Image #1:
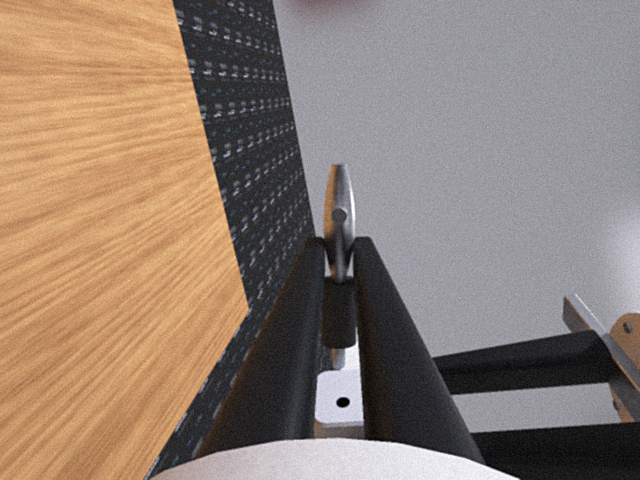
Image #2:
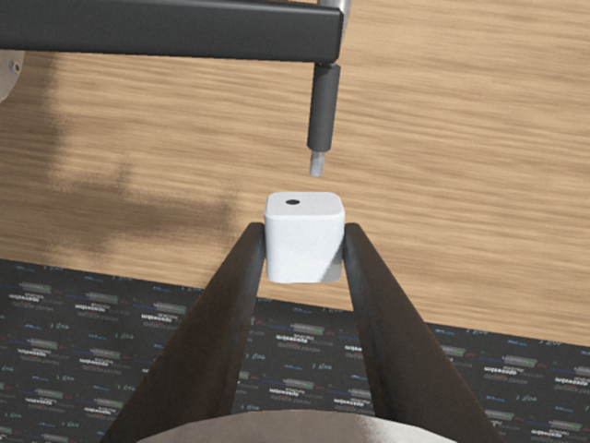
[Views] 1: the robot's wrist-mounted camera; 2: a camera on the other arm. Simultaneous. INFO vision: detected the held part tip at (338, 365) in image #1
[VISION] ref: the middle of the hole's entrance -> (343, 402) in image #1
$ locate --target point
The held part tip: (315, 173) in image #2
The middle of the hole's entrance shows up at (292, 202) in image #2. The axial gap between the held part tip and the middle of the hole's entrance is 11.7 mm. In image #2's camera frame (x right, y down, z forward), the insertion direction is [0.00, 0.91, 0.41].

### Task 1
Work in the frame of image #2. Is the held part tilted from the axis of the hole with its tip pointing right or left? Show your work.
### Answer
Tip at (315, 173)
30 mm back along its center line: (324, 95)
If it were straight, that would be at (317, 94)
The difference has a component of 6.5 px right
At about 2.79 px/mm, that's 6.5 / 2.79 = 2.3 mm
Its rear end leans asin(2.3 / 30) = 4° that way, so its tip points left
So: Left
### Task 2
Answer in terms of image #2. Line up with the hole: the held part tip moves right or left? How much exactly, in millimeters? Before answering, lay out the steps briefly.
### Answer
Tip at (315, 173), hole at (292, 202)
Gap along the axis ≈ 11.7 mm
Pushed straight in, it lands at (315, 201)
Its miss has a component of 22.2 px right
Scale that way ≈ 2.47 px/mm
Offset = 22.2 / 2.47 = 9.0 mm
So: Left, 9.0 mm
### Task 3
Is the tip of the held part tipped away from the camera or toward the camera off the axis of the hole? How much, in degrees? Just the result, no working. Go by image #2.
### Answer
Away, 6 degrees
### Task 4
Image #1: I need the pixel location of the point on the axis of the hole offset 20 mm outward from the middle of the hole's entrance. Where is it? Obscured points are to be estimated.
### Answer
(337, 364)
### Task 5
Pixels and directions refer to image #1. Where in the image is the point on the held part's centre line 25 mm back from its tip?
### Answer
(338, 313)
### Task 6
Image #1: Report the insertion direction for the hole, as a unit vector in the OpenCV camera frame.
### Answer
[0.12, 0.90, 0.42]
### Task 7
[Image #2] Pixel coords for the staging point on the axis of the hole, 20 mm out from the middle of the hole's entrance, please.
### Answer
(292, 153)
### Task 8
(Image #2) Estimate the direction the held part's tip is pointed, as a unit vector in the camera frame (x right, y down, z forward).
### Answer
[-0.07, 0.86, 0.50]
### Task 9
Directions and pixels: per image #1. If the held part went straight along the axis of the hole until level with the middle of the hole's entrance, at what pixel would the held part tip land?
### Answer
(341, 386)
